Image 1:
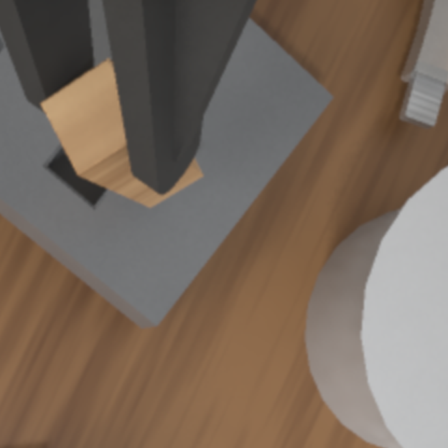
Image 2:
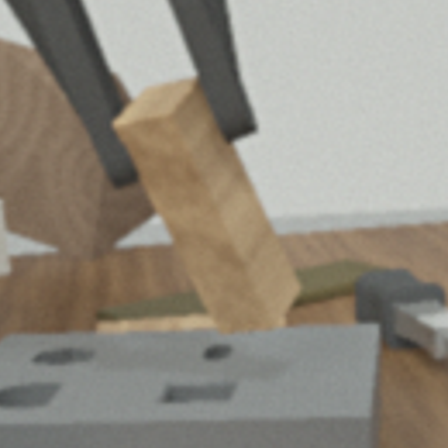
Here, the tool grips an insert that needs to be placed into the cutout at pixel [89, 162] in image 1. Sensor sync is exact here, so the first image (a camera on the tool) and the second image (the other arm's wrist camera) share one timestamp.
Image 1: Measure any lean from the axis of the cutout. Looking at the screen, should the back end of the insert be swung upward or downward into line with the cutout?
upward
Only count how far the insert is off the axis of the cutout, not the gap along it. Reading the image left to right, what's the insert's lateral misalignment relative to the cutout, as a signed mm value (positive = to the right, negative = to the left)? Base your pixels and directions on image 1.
+11 mm
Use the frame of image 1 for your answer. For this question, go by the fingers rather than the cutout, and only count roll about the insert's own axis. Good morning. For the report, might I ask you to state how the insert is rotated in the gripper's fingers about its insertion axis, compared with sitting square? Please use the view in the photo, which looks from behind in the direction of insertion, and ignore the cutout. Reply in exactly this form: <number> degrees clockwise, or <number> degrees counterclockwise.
26 degrees clockwise
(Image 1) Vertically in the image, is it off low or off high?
Low
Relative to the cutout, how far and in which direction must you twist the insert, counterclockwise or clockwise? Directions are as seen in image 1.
Twist it 23° counterclockwise.
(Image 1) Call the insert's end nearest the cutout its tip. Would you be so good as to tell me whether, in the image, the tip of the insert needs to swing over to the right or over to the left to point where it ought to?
It needs to swing 25° over to the left.
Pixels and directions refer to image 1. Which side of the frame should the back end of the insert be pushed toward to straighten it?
Right
